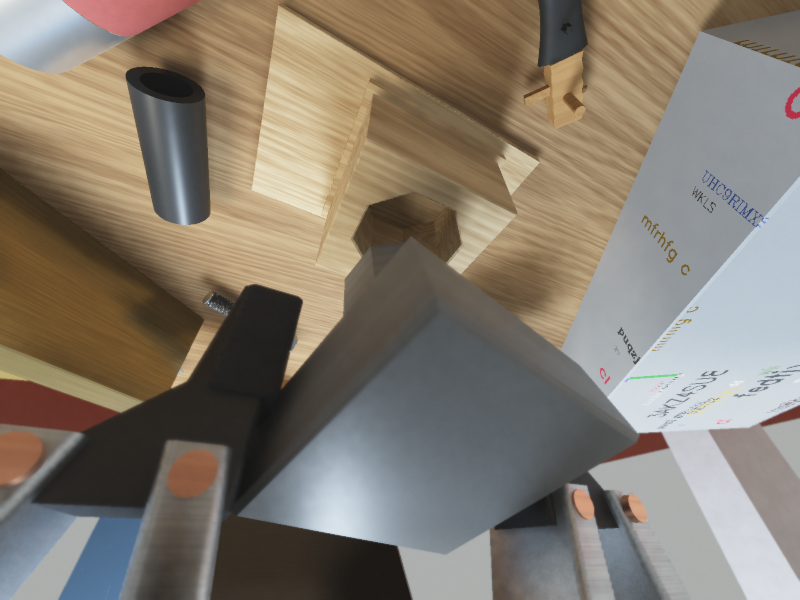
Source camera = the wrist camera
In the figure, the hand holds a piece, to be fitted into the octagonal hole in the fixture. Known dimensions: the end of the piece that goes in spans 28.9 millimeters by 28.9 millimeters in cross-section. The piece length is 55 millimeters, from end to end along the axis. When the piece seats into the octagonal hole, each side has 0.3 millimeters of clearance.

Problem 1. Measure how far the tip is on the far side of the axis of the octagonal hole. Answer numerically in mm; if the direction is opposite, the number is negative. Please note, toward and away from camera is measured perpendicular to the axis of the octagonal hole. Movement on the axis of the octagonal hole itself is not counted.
8.6

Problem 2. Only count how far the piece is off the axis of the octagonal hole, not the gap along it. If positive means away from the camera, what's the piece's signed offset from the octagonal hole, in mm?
+8.6 mm

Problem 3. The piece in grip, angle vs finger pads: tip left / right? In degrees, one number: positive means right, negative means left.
1

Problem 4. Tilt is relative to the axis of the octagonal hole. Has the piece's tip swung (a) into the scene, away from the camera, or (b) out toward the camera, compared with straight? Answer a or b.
a

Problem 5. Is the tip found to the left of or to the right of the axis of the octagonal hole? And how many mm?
Left, 3.0 mm

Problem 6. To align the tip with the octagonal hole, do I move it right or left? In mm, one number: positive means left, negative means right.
-3.0

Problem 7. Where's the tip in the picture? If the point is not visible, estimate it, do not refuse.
[397, 287]

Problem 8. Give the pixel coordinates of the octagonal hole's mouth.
[407, 242]

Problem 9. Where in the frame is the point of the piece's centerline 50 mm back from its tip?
[436, 447]

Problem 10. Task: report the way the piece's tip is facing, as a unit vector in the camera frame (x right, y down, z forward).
[-0.13, -0.54, 0.83]

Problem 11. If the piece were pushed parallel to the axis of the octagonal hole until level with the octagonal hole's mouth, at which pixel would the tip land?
[398, 263]

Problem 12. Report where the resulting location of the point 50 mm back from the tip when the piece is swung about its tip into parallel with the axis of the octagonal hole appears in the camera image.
[396, 484]

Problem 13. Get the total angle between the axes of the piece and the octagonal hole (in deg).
19°
